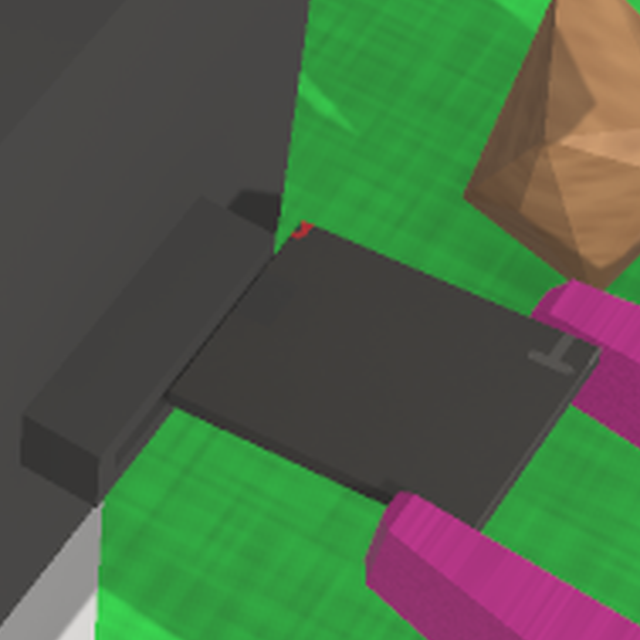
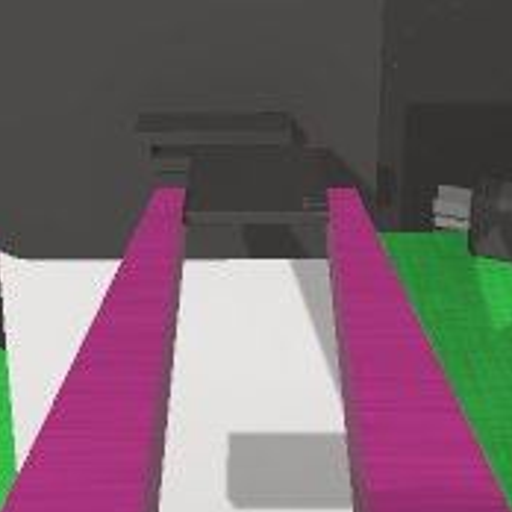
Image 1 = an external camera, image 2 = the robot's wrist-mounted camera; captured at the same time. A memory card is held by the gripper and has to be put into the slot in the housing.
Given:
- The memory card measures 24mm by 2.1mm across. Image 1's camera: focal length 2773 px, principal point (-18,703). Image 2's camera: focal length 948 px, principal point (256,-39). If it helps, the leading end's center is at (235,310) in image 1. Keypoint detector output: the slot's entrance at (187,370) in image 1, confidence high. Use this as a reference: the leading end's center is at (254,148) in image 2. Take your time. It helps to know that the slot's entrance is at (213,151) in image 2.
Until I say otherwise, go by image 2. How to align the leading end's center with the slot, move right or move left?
Left
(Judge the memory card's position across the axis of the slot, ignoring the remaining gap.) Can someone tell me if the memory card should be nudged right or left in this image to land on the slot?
It should be nudged left.
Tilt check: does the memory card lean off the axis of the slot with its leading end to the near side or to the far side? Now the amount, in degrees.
6.8° to the far side
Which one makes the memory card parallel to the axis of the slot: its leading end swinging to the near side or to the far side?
Near side
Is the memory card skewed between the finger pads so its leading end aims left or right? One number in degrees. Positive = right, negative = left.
-0.6
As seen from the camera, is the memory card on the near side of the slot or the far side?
near
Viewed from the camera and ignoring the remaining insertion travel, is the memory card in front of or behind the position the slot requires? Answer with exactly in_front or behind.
in_front
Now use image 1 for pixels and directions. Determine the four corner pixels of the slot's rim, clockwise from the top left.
(257,274), (255,291), (114,469), (115,453)
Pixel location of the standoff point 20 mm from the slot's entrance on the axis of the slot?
(370,471)
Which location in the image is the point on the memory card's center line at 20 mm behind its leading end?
(421,393)
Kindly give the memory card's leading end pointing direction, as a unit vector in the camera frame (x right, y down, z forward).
[-0.82, -0.43, 0.37]
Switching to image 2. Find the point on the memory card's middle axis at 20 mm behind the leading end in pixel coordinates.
(255,189)
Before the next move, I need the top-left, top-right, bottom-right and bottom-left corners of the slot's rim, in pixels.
(150,145), (276,144), (276,157), (151,157)
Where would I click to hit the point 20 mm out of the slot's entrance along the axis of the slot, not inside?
(209,204)
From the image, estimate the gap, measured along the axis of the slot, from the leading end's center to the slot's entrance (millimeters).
0
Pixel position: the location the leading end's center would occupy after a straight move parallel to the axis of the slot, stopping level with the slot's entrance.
(254,147)
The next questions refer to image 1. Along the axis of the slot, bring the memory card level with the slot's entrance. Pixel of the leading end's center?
(233,309)
